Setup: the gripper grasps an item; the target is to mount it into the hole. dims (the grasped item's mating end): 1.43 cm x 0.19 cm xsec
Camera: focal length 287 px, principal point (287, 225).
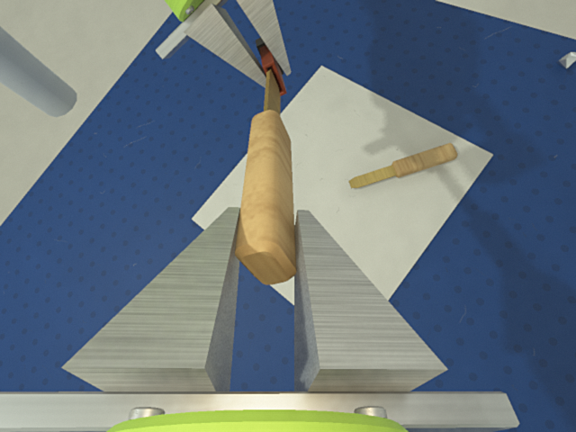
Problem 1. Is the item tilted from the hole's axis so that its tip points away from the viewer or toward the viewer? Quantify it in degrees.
toward, 1°
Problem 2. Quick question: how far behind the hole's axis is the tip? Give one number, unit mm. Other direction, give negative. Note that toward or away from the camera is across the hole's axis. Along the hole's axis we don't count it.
-1.7
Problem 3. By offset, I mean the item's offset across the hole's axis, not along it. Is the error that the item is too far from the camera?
No
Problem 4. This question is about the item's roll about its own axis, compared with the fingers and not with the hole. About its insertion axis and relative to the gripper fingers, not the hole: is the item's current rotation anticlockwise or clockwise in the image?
anticlockwise
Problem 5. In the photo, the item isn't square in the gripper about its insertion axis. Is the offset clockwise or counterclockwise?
Counterclockwise
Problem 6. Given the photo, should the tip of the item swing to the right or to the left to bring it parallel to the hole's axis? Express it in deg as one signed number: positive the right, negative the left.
-6
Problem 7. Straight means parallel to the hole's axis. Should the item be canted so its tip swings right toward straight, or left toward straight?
Left
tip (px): (273, 78)
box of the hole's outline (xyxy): [266, 66, 283, 94]
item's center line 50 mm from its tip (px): (272, 123)
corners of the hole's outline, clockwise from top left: (266, 68), (272, 66), (283, 91), (278, 94)
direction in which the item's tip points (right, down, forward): [-0.01, -0.75, 0.66]
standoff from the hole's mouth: 0.9 mm
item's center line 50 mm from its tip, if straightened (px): (282, 119)
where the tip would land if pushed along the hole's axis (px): (273, 77)
